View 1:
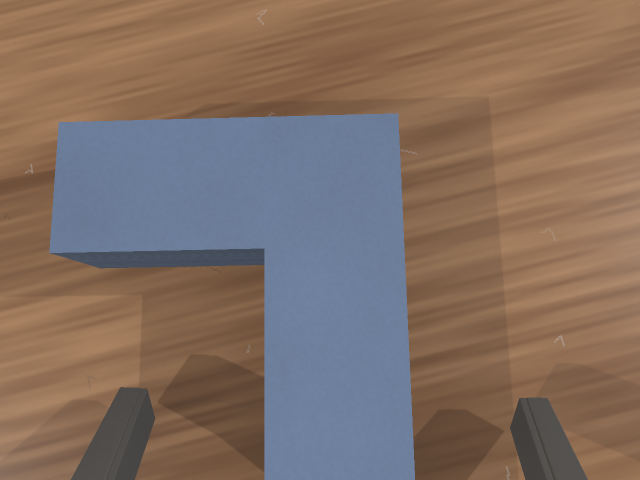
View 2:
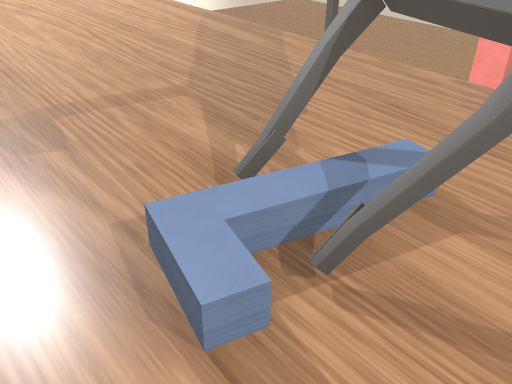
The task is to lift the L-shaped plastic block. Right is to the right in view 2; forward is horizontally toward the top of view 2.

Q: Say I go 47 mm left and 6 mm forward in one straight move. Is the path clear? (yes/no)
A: no
